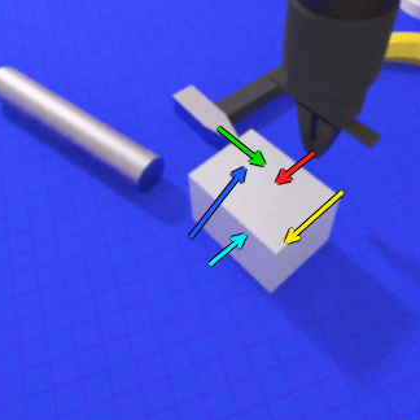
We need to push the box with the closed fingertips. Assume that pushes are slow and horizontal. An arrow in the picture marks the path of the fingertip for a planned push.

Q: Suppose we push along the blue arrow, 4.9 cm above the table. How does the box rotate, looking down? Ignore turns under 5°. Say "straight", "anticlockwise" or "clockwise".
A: clockwise
